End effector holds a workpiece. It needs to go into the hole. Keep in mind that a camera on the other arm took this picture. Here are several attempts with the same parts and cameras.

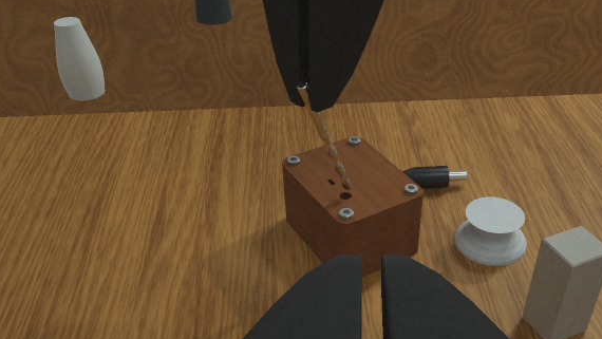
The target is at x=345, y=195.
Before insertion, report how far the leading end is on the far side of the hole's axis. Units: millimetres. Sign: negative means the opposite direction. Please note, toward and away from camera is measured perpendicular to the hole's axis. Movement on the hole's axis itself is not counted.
0.1

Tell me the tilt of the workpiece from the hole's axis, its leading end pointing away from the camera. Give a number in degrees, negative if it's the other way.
14

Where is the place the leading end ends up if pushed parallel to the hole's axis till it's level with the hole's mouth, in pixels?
x=348, y=195

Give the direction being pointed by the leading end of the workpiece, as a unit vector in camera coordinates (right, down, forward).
[0.26, 0.58, 0.77]

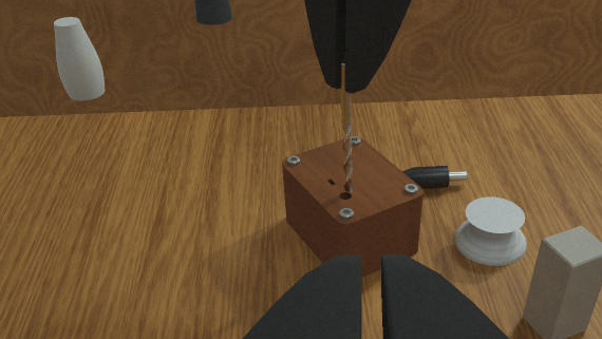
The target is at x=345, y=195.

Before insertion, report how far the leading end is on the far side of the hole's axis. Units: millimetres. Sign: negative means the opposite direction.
2.0

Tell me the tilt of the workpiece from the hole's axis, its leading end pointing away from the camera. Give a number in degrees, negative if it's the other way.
-1

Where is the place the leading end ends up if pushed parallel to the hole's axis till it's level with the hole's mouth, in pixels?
x=348, y=193

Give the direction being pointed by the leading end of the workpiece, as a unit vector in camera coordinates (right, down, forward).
[0.01, 0.78, 0.62]

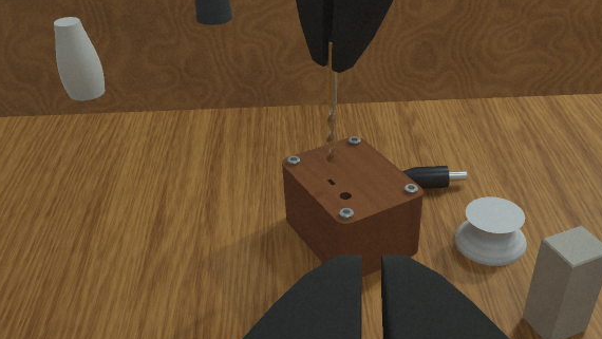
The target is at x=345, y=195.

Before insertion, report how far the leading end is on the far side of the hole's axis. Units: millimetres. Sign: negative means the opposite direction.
9.1

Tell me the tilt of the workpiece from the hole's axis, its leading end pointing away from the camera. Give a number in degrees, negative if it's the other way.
9

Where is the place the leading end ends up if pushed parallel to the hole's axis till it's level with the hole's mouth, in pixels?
x=331, y=184

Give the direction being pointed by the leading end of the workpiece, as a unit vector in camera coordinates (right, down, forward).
[-0.05, 0.67, 0.74]

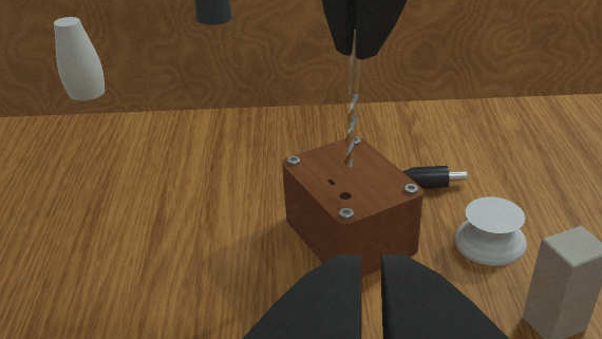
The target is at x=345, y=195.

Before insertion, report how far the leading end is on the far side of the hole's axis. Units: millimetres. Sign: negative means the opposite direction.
5.1

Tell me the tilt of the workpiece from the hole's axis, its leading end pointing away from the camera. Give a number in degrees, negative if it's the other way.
-4

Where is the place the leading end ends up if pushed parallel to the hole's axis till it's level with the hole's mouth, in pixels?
x=348, y=189

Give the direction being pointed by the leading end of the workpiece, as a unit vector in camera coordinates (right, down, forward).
[-0.07, 0.82, 0.57]

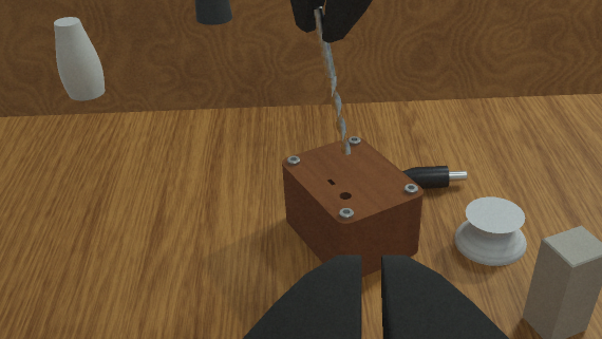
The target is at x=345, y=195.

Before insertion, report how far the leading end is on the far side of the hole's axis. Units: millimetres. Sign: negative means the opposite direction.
2.3

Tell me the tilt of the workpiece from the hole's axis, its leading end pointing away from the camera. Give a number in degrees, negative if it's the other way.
-11

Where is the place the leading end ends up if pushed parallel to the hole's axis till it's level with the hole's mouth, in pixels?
x=346, y=192

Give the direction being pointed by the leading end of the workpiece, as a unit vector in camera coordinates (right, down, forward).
[0.17, 0.87, 0.47]

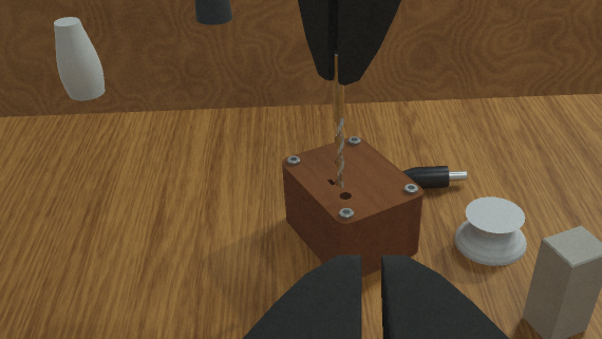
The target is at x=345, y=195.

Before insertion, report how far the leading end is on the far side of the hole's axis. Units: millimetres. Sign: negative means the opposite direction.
-3.1

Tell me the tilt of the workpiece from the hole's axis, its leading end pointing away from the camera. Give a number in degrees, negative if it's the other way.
0

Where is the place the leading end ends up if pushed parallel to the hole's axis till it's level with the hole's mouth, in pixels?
x=339, y=200

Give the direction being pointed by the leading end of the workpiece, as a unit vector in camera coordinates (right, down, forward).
[-0.01, 0.77, 0.63]

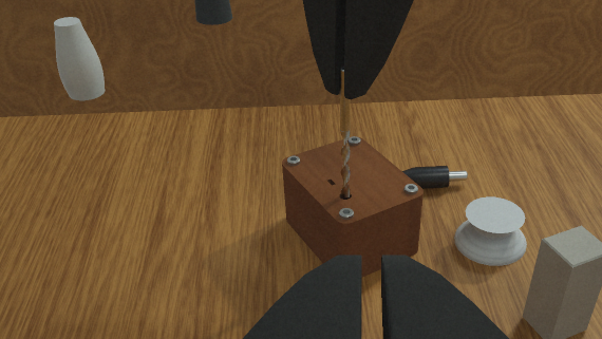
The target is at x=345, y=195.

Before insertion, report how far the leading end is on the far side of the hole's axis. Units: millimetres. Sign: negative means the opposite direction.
0.0

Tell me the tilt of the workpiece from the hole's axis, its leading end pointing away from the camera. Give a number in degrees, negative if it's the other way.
0

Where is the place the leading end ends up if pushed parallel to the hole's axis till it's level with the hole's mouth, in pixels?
x=345, y=195

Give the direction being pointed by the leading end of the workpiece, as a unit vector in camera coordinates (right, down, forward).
[-0.01, 0.77, 0.63]

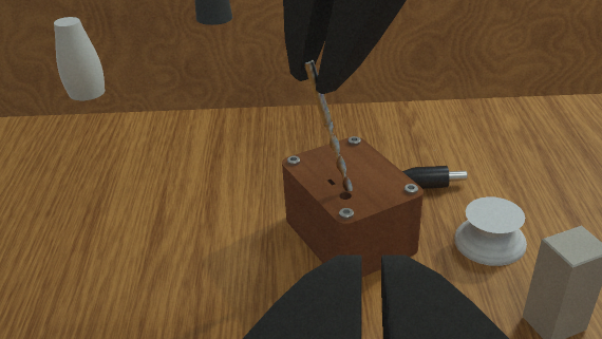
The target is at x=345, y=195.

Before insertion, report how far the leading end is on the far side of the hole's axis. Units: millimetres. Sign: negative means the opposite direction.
3.4

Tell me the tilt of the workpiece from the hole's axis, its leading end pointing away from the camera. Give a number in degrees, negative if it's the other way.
-7

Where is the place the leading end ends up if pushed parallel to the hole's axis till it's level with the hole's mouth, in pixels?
x=348, y=191

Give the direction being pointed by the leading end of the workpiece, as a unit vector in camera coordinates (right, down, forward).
[0.25, 0.81, 0.52]
